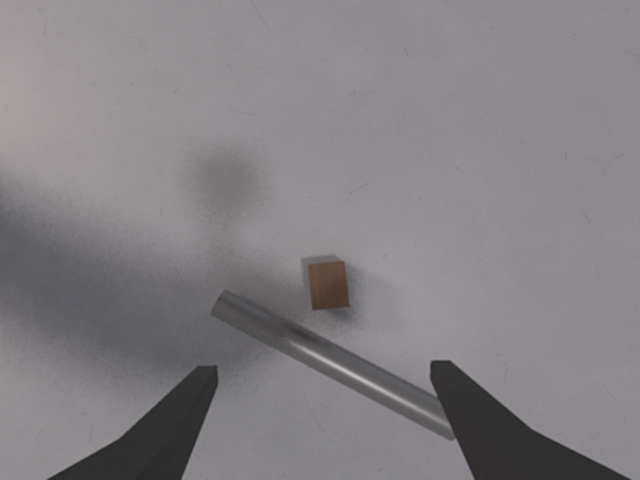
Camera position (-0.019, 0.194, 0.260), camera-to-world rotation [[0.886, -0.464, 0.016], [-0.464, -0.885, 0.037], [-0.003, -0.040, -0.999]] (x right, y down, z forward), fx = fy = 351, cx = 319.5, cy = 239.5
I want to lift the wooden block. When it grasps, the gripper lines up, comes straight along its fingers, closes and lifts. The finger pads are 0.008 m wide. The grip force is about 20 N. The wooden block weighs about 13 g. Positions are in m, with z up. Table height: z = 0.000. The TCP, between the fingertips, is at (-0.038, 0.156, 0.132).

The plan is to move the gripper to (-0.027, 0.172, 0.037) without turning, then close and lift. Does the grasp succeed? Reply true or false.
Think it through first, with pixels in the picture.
Open fingertips: (265, 291) and (385, 288)
Their height above the table: 0.037 m
Way in: clear.
Between the pads: nothing. They close 0.007 m short of it.
Answer: false

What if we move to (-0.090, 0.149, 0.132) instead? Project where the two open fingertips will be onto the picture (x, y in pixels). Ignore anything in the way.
(94, 459) and (308, 455)

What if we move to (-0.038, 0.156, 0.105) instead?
(236, 352) and (410, 348)

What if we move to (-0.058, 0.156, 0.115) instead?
(186, 382) and (373, 378)

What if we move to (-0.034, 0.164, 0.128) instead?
(221, 345) and (425, 341)

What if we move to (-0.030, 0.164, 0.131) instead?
(228, 342) and (437, 337)

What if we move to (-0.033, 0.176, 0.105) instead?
(223, 306) and (397, 302)

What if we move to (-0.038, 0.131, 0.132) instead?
(249, 436) and (463, 431)

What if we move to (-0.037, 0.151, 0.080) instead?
(253, 346) and (403, 343)
